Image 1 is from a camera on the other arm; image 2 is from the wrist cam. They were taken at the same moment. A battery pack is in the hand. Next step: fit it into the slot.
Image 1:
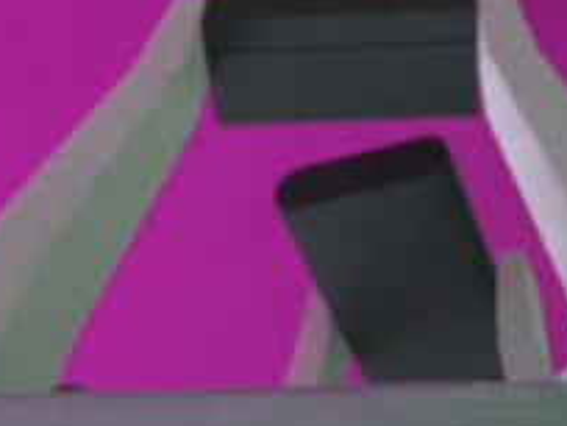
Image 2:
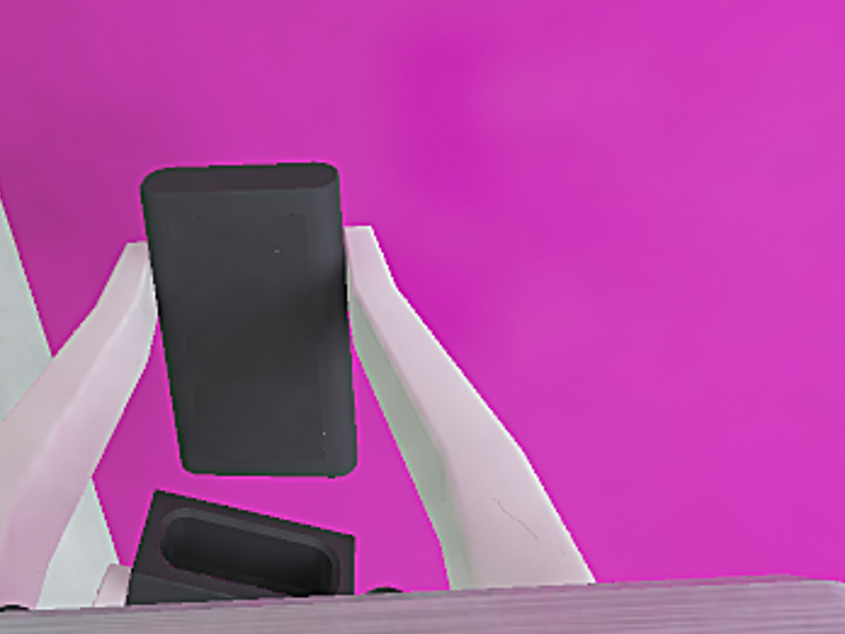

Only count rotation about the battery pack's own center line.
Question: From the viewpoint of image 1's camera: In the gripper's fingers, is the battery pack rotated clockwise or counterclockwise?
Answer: Counterclockwise
